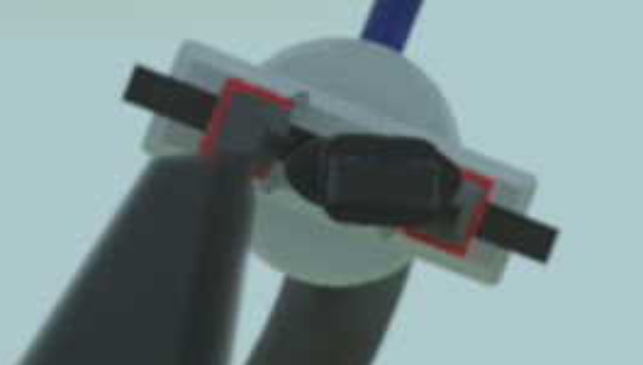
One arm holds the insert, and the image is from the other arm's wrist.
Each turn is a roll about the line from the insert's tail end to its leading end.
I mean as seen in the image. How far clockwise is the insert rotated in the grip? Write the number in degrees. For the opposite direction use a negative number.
-18
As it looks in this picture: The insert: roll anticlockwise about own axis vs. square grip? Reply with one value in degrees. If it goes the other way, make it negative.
18
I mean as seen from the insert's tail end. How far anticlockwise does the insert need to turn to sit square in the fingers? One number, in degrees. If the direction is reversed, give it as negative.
18
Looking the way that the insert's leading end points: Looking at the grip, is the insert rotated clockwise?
yes
